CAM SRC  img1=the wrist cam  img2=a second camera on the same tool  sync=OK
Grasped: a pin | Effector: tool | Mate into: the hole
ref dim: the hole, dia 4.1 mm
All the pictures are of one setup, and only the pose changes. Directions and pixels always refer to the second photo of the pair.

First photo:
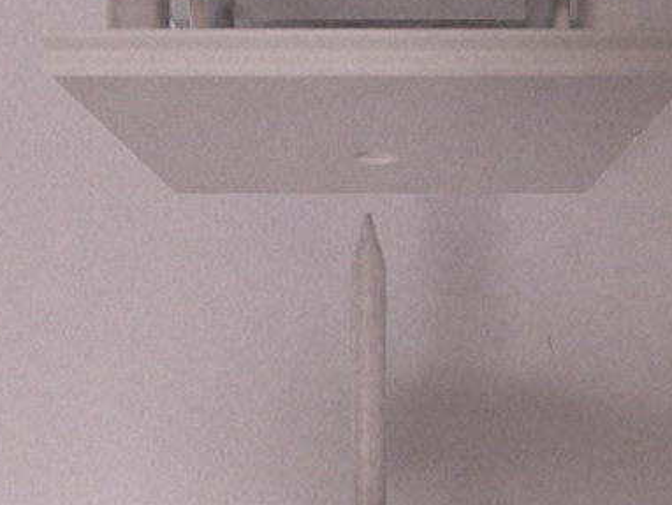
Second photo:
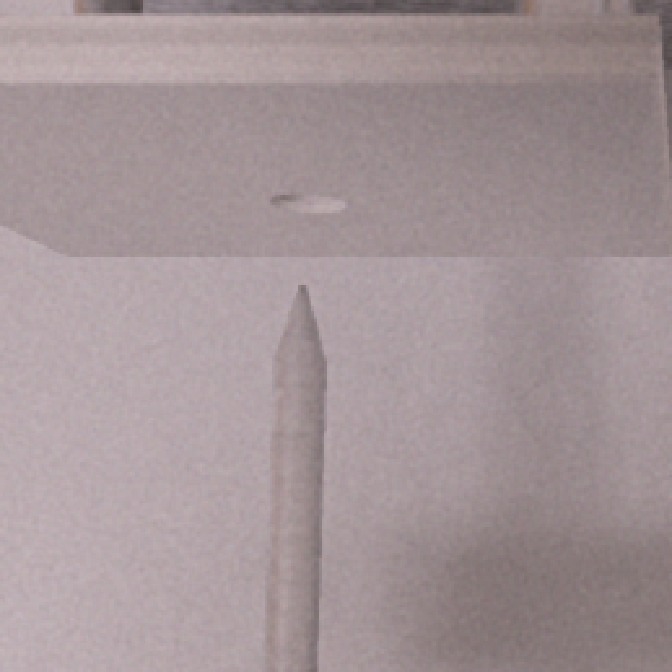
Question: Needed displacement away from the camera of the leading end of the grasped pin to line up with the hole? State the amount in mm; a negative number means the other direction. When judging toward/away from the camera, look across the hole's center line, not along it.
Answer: -2.3

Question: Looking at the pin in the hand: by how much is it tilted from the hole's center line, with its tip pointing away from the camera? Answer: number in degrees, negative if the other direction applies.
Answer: 4.5

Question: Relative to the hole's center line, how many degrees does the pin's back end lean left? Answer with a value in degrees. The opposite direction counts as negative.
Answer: 1.2

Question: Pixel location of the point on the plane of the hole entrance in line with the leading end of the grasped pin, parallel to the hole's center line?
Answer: [303, 211]

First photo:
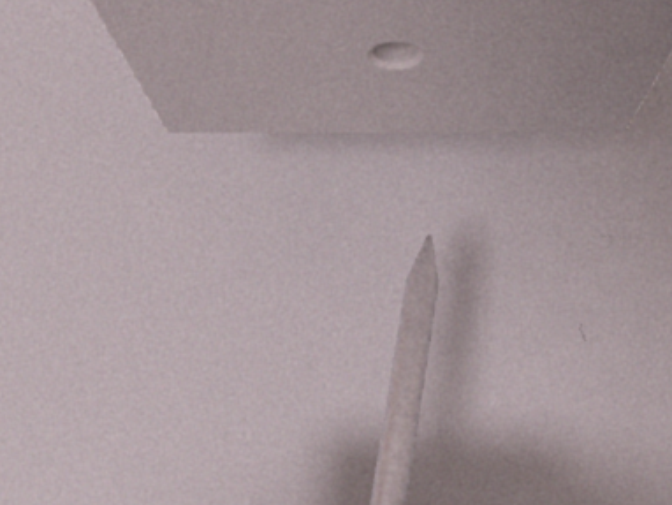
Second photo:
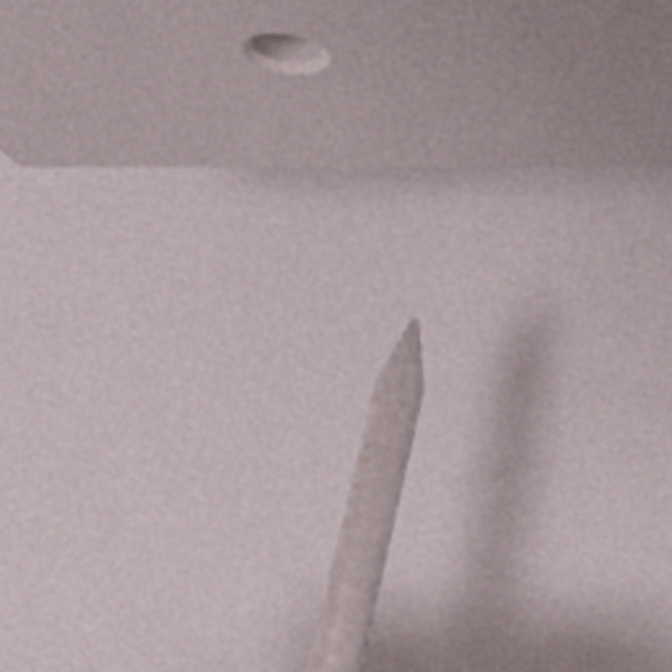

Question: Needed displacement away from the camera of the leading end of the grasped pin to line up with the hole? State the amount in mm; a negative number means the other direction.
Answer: -19.6

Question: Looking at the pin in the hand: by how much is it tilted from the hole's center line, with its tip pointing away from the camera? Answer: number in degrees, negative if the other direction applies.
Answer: 4.7

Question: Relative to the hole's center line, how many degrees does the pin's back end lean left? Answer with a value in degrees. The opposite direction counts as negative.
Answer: 10.2

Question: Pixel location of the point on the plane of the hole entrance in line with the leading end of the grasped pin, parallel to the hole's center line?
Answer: [420, 193]

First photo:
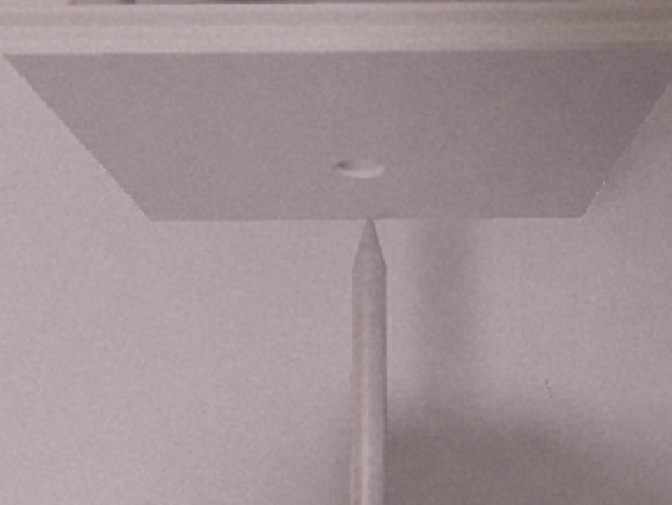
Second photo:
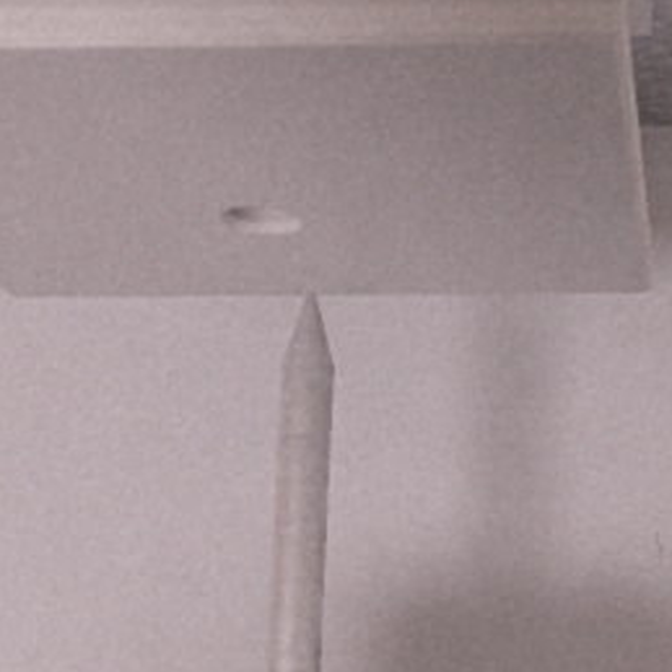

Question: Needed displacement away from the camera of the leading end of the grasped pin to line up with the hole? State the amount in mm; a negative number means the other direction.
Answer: -8.5

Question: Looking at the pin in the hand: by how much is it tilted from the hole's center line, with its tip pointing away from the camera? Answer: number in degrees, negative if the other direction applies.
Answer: 1.4

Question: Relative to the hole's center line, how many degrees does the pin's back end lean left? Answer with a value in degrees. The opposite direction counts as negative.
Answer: 0.9

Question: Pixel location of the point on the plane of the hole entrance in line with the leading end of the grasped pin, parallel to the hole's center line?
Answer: [312, 265]

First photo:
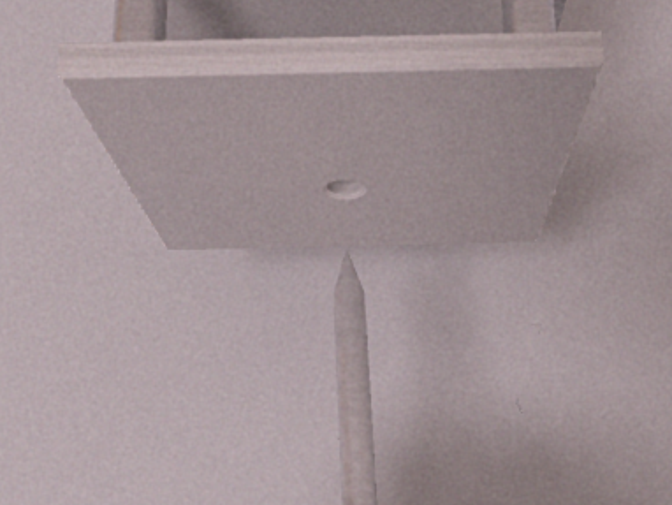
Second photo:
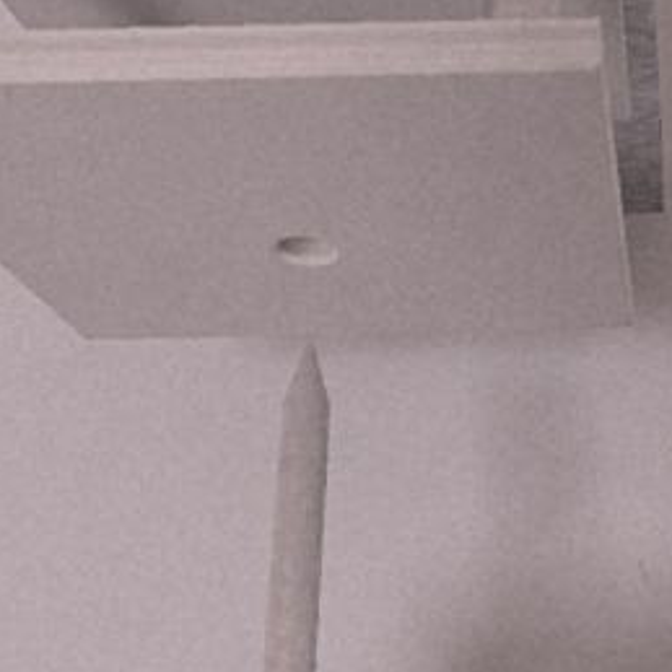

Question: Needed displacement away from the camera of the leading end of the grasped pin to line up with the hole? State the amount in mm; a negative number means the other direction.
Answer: -2.5

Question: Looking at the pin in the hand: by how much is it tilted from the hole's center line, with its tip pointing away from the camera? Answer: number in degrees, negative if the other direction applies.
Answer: 10.1

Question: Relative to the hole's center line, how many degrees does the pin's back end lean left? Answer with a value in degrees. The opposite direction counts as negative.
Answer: 0.5

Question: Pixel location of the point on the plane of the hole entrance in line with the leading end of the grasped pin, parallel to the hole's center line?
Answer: [314, 266]

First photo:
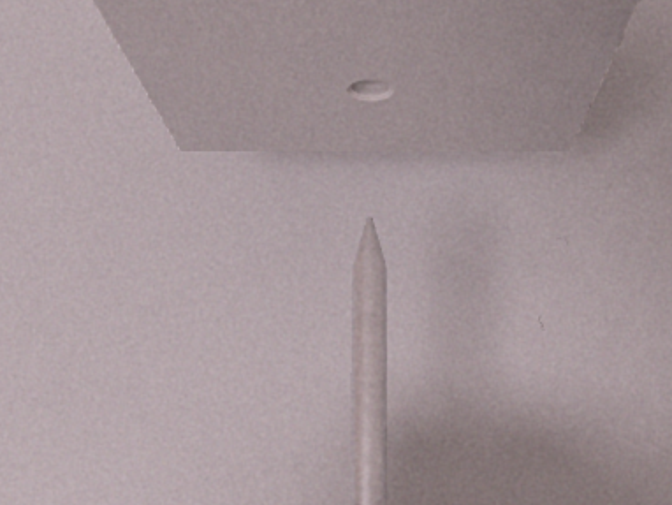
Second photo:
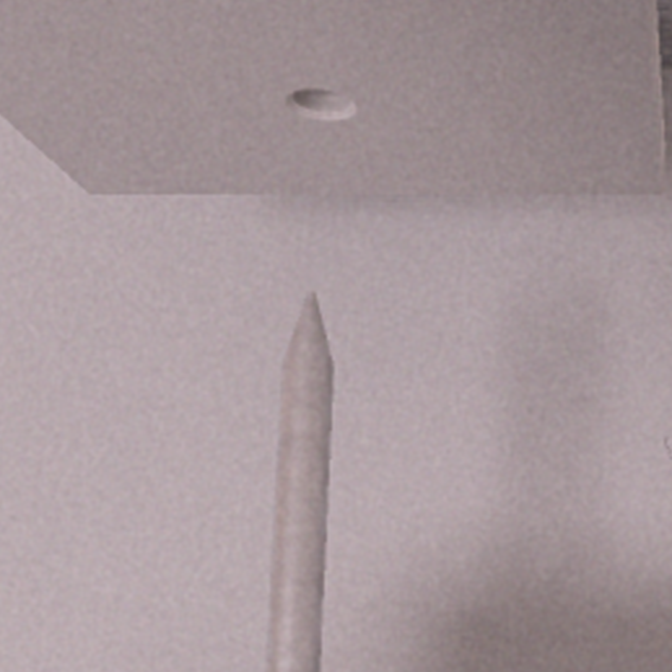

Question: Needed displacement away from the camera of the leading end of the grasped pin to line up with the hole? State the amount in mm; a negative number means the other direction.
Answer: 0.0

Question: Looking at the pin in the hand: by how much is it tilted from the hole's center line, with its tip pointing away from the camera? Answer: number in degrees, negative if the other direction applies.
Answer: 0.0

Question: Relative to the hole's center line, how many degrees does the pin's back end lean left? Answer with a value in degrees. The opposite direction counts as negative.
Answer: 0.0

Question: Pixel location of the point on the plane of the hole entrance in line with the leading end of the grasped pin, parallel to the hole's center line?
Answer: [320, 105]
